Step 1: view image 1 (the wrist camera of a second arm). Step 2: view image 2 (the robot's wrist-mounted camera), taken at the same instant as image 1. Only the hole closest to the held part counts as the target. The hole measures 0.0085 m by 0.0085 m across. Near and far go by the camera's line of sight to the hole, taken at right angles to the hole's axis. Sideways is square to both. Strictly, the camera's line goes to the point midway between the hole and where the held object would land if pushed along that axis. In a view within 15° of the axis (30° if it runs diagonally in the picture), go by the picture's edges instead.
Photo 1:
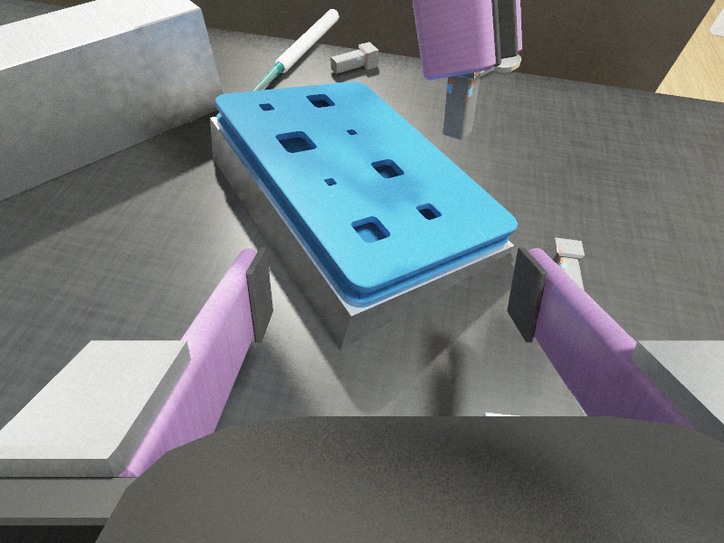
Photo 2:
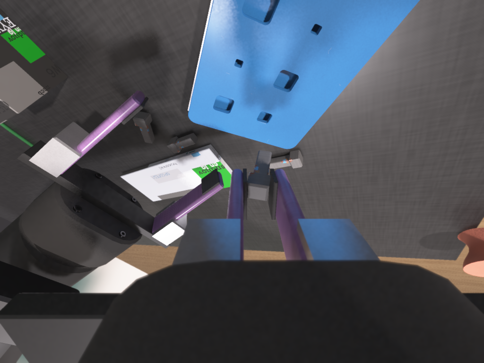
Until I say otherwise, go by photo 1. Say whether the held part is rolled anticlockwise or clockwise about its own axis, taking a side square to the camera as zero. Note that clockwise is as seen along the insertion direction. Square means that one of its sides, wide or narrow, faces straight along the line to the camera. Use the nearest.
clockwise
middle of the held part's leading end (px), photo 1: x=457, y=131

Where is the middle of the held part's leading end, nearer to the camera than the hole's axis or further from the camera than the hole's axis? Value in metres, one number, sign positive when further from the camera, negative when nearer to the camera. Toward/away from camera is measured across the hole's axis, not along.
-0.0007
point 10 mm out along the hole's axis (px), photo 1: x=437, y=190

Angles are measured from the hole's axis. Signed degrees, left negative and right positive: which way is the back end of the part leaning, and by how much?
-14°

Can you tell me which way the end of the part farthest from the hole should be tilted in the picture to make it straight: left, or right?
Right
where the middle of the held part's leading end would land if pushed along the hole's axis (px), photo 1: x=425, y=210
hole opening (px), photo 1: x=429, y=210
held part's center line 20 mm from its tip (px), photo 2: x=259, y=179
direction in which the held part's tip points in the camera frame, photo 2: [0.20, -0.69, 0.70]
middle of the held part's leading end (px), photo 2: x=264, y=156
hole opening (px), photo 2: x=264, y=117
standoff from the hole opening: 0.0350 m
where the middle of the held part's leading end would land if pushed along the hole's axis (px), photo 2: x=262, y=116
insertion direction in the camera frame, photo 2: [0.02, -0.83, 0.55]

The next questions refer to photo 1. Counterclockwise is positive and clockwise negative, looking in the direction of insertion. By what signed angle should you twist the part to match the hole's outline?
-21°

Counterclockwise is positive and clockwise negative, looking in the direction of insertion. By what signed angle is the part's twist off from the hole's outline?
+21°

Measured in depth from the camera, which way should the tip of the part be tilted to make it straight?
Toward the camera

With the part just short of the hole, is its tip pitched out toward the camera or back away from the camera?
Back away from the camera
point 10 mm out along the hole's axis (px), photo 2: x=264, y=128
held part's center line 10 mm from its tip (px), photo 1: x=460, y=103
